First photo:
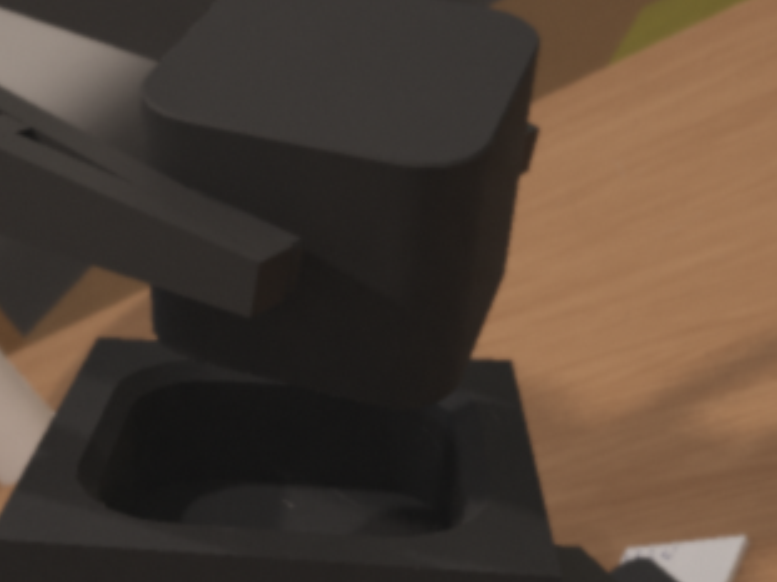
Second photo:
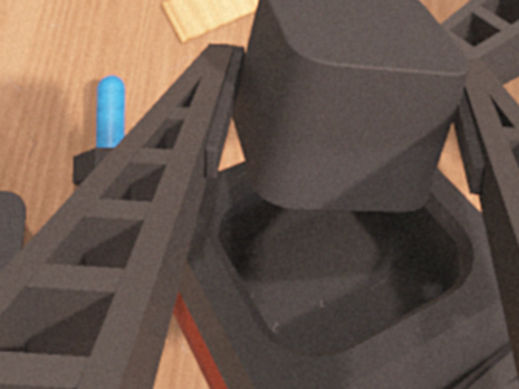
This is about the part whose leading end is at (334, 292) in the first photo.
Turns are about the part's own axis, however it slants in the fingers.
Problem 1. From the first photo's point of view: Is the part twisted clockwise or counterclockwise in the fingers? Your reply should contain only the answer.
Counterclockwise
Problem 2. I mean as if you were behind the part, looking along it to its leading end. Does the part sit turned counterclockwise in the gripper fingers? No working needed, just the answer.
Yes
